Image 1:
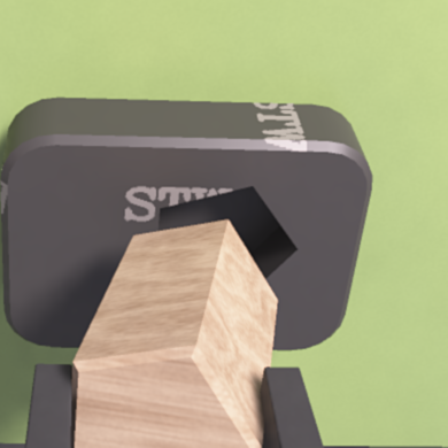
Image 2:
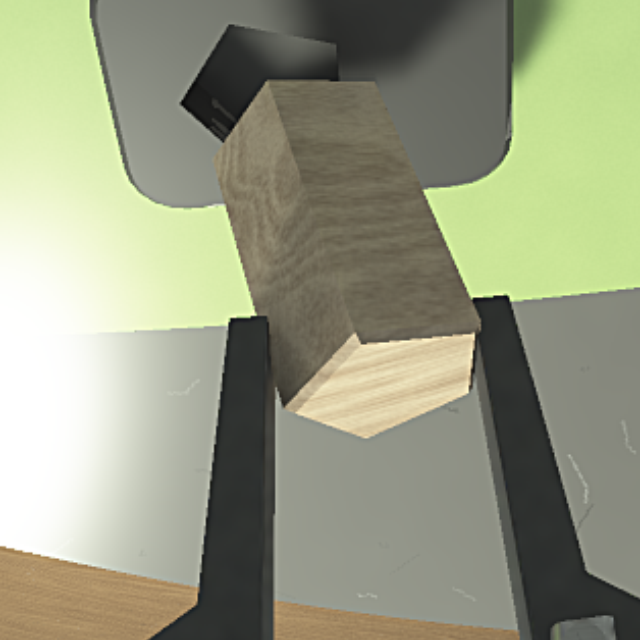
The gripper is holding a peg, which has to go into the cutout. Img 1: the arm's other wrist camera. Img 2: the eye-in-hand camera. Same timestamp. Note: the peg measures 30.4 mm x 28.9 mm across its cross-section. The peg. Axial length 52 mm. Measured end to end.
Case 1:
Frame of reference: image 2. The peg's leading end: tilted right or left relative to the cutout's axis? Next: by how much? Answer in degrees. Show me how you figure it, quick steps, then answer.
Leading end at (301, 132)
50 mm back along its center line: (389, 375)
If it were straight, that would be at (304, 340)
The difference has a component of 89.3 px right
At about 7.2 px/mm, that's 89.3 / 7.2 = 12.4 mm
Its tail end leans asin(12.4 / 50) = 14° that way, so its leading end points left
Final answer: Left, 14°

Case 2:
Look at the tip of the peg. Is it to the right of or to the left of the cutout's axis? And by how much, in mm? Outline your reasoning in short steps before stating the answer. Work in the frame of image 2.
Leading end at (301, 132), cutout at (267, 96)
Gap along the axis ≈ 12.7 mm
Pushed straight in, it lands at (301, 93)
Its miss has a component of 33.5 px right
Scale that way ≈ 5.5 px/mm
Offset = 33.5 / 5.5 = 6.1 mm
Final answer: Right, 6.1 mm

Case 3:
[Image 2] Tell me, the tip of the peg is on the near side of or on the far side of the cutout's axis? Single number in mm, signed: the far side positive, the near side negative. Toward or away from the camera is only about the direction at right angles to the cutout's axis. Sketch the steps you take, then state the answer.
Image 2: leading end at (301, 132), cutout at (267, 96)
Image 1: leading end at (196, 285), cutout at (220, 247)
Let g be the gap along the axis, d the offset away from image 2's camera, and s the offset to the right in image 2
s ≈ 6.1 mm
In image 2 it looks 6.0 mm out along the axis: 0.53 g + 0.85 d - 0.02 s = 6.0
In image 1 it looks 6.5 mm out along the axis: 0.61 g - 0.75 d - 0.28 s = 6.5
Solving: g = 12.6 mm, d = -0.7 mm
Final answer: -0.7

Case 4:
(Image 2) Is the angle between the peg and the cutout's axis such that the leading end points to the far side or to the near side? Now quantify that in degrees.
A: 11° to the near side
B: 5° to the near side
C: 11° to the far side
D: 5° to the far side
A
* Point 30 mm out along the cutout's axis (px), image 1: (237, 346)
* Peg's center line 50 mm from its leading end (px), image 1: (155, 427)
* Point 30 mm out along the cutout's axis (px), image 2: (264, 197)
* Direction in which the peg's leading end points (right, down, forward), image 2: [-0.27, -0.68, 0.68]
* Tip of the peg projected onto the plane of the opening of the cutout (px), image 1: (190, 247)

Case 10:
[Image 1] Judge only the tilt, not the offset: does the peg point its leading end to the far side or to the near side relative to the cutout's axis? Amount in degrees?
Far side, 15°
